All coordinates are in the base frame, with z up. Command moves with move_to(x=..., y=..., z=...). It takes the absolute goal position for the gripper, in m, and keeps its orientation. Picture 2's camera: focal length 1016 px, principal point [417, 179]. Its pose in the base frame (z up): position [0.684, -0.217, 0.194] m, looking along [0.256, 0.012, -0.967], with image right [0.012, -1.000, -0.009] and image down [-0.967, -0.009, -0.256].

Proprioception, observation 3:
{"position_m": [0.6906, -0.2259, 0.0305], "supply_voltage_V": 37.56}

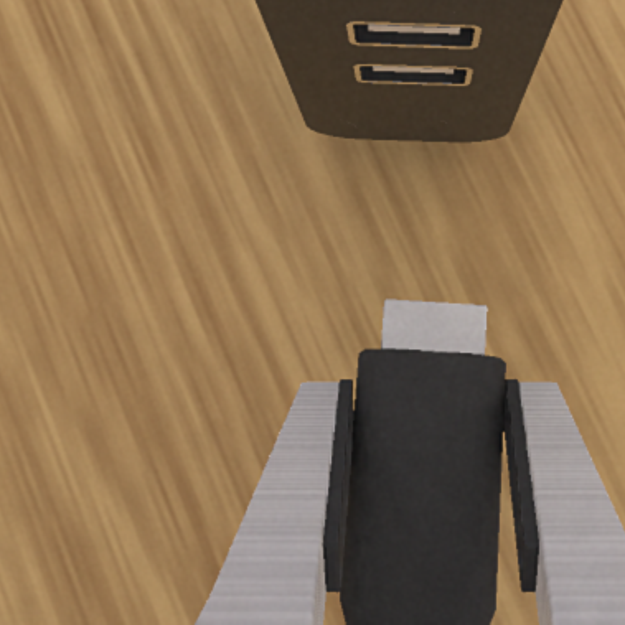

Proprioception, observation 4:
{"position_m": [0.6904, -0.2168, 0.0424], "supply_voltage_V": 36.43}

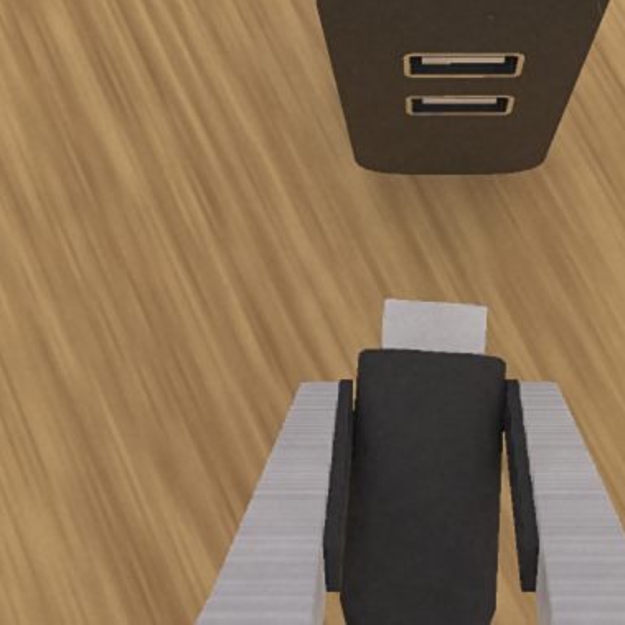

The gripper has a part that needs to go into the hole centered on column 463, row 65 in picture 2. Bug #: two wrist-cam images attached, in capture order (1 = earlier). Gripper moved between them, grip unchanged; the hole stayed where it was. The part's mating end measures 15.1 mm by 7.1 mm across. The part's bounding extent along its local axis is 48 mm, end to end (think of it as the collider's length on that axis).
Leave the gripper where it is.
move_to(x=0.6904, y=-0.2168, z=0.0424)
